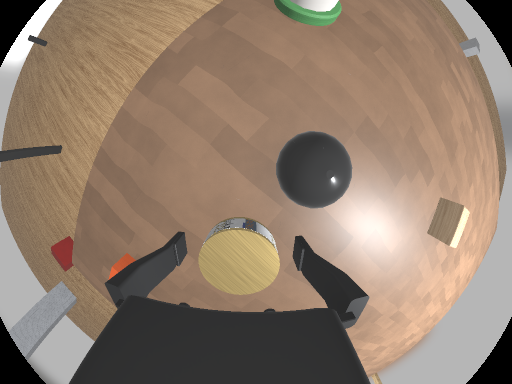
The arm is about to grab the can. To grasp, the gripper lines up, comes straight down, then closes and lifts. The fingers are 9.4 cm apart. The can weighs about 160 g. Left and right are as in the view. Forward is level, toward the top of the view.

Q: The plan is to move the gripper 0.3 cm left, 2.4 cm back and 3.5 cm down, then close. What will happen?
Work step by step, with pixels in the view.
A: Open fingertips: (197, 246) and (282, 249)
Their height above the table: 1.9 cm
Way in: clear.
The fingers overlap it by 1.6 cm from their tips.
Width at the pads: 8.4 cm
Once gripped, the pads press on it head-on.
Weight: about 160 g
Center of mass: (239, 257), 1.1 cm horizontally from the middle of where it's gripped
The pads can hold that.
Answer: It's held firmly, and lifts cleanly.

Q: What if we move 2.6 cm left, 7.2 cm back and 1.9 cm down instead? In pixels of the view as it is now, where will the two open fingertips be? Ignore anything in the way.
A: (181, 285) and (261, 291)
